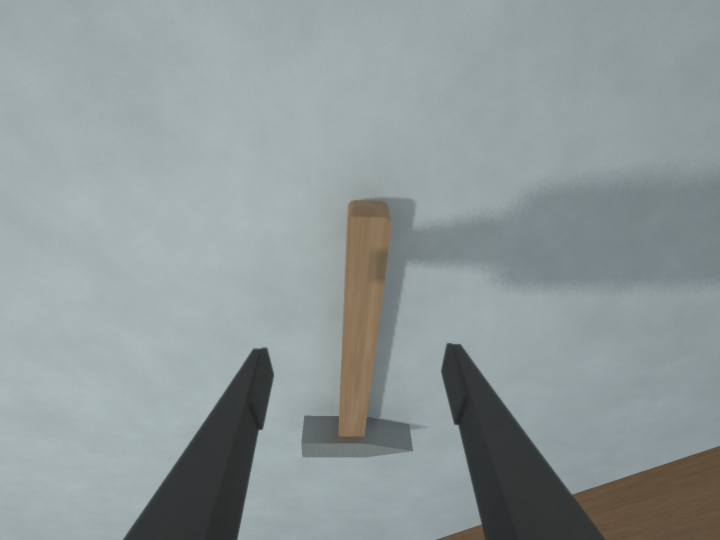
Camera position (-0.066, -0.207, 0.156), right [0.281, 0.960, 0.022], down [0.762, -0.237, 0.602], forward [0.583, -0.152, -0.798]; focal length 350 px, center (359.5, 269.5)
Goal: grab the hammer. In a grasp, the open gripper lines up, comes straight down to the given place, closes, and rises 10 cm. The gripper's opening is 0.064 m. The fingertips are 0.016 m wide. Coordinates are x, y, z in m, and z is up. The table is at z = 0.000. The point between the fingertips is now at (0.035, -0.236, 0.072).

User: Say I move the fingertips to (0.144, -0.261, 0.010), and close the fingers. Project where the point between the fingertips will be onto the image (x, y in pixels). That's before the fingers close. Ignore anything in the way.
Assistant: (365, 390)

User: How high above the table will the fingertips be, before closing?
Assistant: 0.010 m

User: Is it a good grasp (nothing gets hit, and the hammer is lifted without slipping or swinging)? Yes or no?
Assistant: Yes

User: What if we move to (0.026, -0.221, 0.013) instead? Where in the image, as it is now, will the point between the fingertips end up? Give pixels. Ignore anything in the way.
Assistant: (379, 243)

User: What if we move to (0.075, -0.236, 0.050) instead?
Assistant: (380, 372)
